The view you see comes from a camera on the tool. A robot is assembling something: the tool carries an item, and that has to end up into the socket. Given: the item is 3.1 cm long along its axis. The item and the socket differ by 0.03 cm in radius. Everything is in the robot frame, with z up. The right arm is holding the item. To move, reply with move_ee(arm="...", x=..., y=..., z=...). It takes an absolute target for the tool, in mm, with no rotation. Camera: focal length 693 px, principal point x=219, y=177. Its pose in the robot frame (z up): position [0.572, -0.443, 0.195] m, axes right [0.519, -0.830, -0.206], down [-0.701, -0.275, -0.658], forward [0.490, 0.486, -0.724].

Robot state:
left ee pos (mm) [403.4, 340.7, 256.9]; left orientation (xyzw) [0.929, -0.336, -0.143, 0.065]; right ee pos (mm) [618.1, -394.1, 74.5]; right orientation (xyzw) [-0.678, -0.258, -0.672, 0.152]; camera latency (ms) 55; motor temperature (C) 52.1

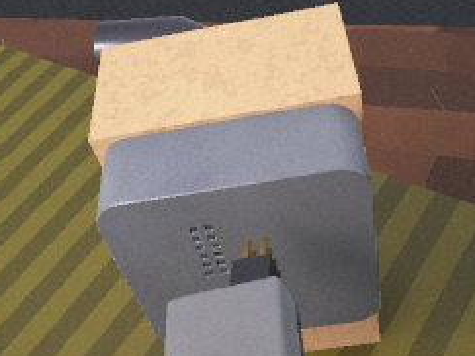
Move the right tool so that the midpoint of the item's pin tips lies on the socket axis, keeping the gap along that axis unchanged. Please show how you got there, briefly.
Now at [618.1, -394.1, 74.5]
Move by [-7.7, 11.6, -4.8]
x: 618.1 - 7.7 = 610.4
y: -394.1 + 11.6 = -382.5
z: 74.5 - 4.8 = 69.7
Final answer: move_ee(arm="right", x=610.4, y=-382.5, z=69.7)

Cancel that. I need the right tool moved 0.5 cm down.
move_ee(arm="right", x=618.1, y=-394.1, z=69.5)

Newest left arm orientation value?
[0.929, -0.336, -0.143, 0.065]
